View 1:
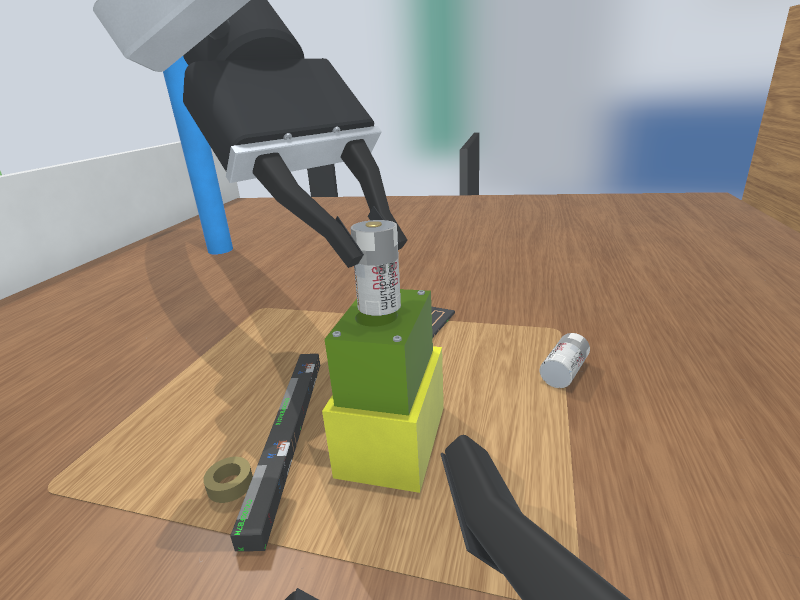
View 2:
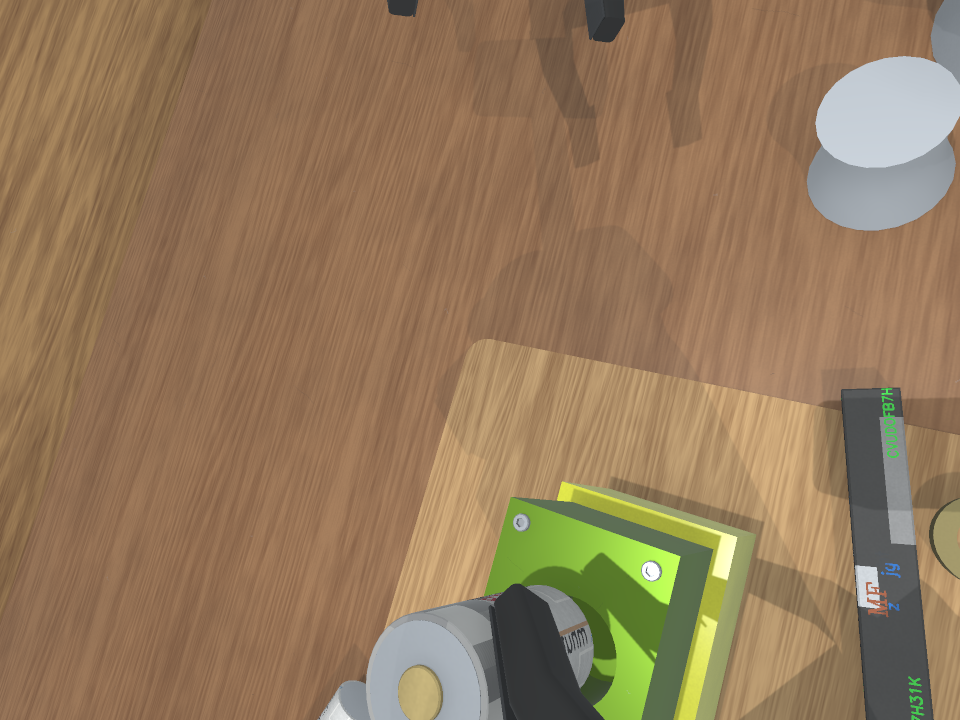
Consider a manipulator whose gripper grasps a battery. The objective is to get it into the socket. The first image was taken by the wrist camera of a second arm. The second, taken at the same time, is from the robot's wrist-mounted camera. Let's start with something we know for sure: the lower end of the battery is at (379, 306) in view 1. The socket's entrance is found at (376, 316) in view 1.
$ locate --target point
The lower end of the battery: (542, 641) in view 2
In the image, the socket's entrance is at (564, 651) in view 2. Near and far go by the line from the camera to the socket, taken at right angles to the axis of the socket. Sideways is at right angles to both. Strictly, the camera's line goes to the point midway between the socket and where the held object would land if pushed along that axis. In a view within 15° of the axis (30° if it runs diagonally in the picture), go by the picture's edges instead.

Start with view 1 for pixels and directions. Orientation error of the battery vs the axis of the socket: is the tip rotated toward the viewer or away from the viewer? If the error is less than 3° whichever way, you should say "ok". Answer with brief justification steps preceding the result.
Tip at (379, 306)
50 mm back along its center line: (373, 225)
If it were straight, that would be at (372, 225)
The difference has a component of 0.3 px away from the viewer
At about 0.49 px/mm, that's 0.3 / 0.49 = 0.6 mm
Its back end leans asin(0.6 / 50) = 1° that way, so its tip points toward the viewer
=> ok
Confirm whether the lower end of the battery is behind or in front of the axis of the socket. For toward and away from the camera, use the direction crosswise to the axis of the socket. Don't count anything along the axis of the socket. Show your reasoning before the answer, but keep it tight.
View 1: tip at (379, 306), socket at (376, 316)
View 2: tip at (542, 641), socket at (564, 651)
Let g be the gap along the axis, d the offset away from view 1's camera, and s the offset to the right in view 1
s ≈ 2.3 mm
In view 1 it looks 5.7 mm out along the axis: 0.89 g + 0.45 d = 5.7
In view 2 it looks -3.9 mm across the axis (down is positive): 0.9 d - 0.43 s = -3.9
Solving: g = 8.0 mm, d = -3.2 mm
=> In front
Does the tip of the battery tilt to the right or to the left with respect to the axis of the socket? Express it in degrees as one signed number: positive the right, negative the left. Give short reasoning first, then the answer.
Tip at (379, 306)
50 mm back along its center line: (373, 225)
If it were straight, that would be at (372, 225)
The difference has a component of 1.4 px to the right
At about 1.79 px/mm, that's 1.4 / 1.79 = 0.8 mm
Its back end leans asin(0.8 / 50) = 1° that way, so its tip points to the left
=> -1
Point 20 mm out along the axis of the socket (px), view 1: (373, 286)
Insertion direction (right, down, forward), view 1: [0.07, 0.91, 0.42]
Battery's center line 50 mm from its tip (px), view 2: (422, 693)
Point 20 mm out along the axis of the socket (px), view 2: (531, 667)
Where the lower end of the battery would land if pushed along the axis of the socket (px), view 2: (555, 636)
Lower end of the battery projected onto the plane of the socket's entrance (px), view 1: (380, 318)
